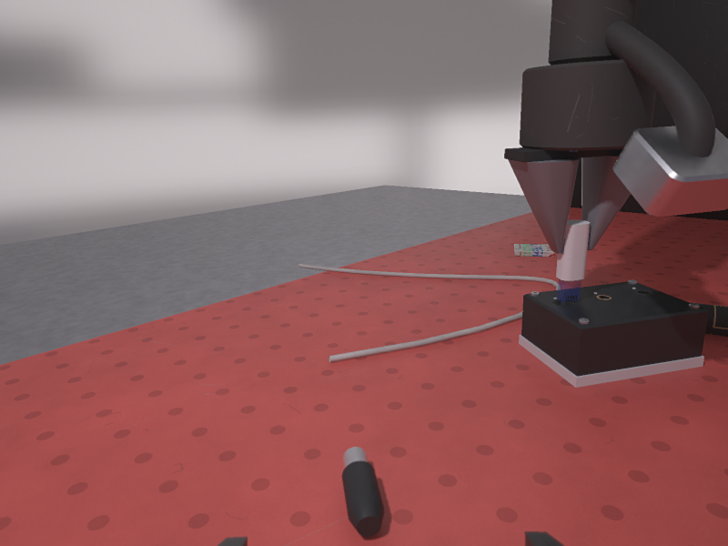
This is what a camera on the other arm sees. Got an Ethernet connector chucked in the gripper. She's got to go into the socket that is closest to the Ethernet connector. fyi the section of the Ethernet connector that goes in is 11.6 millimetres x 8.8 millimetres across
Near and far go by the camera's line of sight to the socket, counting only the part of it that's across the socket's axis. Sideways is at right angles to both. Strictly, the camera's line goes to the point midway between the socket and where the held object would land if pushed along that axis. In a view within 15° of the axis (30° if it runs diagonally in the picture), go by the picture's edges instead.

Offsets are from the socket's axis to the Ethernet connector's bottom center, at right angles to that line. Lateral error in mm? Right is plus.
3 mm
